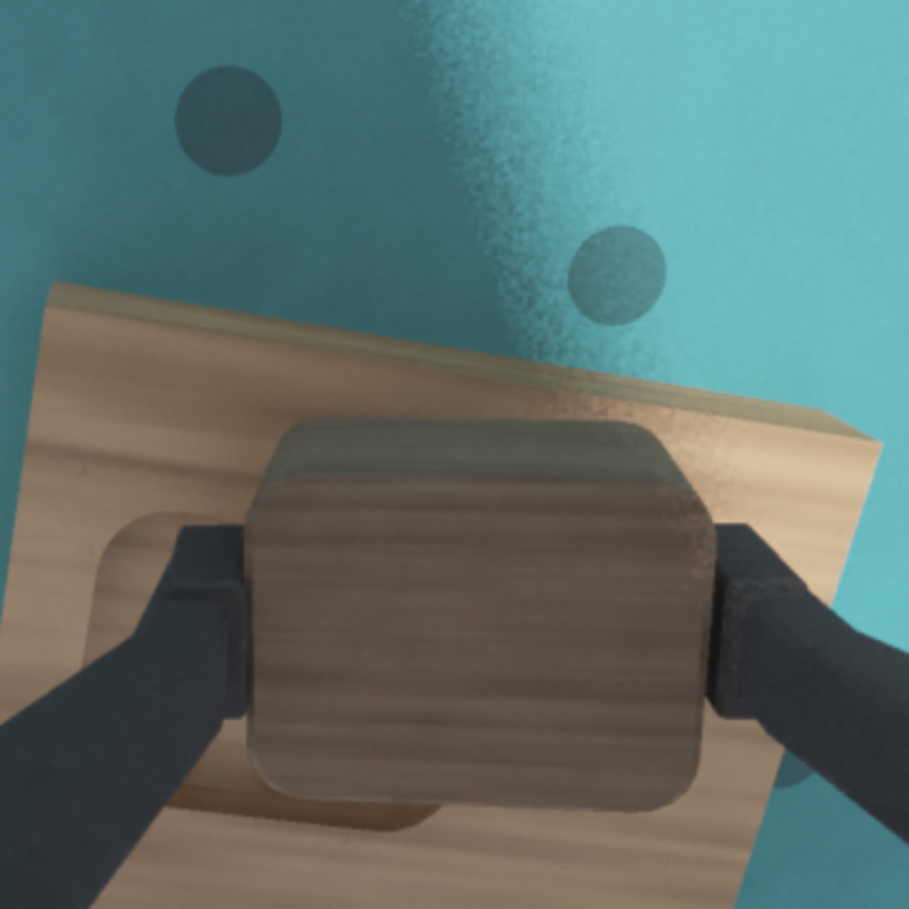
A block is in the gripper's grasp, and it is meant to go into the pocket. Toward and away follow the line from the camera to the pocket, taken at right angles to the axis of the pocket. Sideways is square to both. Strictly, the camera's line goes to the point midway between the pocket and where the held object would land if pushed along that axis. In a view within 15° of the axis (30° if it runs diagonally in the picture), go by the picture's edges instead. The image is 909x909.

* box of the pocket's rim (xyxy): [60, 500, 511, 839]
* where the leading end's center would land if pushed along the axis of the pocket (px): (442, 523)
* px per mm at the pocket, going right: 9.1
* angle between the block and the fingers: 5°
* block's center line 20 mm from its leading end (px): (471, 633)
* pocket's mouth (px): (283, 678)

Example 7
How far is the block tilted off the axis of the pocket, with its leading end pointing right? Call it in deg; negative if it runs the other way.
9

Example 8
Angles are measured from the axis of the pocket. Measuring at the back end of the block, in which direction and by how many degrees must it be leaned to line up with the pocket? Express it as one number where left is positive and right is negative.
-9°

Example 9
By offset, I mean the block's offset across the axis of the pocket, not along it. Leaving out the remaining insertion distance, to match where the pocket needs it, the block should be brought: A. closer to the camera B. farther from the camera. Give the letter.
B

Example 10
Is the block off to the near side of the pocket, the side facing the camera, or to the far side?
near
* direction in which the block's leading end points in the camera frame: [0.10, -0.26, 0.96]
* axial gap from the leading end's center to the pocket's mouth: 11.2 mm

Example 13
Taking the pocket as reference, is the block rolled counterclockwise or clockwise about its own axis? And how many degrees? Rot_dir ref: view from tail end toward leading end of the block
counterclockwise, 11°

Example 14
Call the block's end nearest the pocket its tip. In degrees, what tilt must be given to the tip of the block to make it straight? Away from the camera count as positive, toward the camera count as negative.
-7°

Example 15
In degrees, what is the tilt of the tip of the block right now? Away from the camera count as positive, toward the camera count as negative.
+7°

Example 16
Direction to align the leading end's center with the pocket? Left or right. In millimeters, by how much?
left, 22.0 mm

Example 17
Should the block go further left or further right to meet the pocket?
left
